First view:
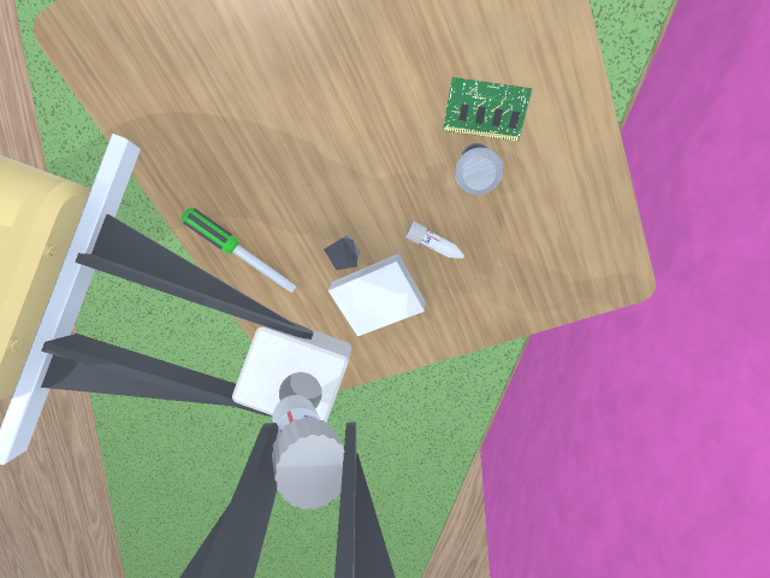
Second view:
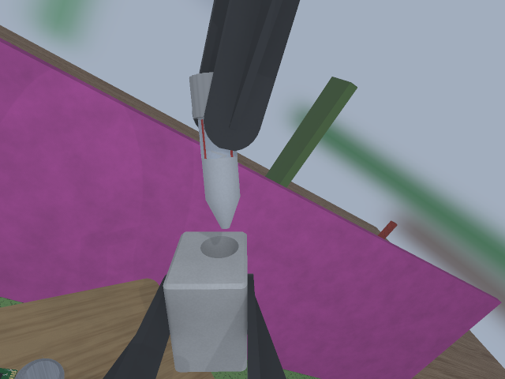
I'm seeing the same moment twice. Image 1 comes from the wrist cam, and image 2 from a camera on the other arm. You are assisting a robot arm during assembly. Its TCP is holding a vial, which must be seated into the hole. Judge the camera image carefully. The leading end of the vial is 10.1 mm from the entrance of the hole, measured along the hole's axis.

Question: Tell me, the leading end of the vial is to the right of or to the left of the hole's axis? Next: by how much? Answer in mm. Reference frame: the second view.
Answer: 2.7 mm right

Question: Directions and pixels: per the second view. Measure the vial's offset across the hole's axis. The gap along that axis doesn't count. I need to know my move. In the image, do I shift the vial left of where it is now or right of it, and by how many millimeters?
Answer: Left of it, 2.7 mm

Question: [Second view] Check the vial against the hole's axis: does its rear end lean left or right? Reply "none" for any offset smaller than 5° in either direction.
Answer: none

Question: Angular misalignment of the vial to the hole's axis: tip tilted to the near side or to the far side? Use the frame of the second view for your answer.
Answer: Near side

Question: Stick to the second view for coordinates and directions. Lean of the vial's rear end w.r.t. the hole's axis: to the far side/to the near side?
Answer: Far side
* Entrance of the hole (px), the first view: [300, 393]
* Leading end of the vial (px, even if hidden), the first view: [290, 406]
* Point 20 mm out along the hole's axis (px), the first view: [291, 407]
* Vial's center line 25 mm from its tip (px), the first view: [298, 427]
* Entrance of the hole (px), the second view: [219, 246]
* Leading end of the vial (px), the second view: [225, 227]
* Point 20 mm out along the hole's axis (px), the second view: [218, 204]
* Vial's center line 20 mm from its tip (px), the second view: [221, 179]
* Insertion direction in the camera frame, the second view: [-0.01, 0.91, 0.41]
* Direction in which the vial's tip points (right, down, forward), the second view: [0.06, 0.98, 0.18]
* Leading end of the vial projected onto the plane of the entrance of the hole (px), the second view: [226, 248]
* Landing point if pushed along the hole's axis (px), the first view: [295, 399]

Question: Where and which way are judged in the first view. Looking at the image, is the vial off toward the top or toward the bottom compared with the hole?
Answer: It's off toward the bottom of the image.

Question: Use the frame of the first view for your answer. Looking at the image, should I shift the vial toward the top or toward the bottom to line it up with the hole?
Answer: Shift it toward the top of the image.
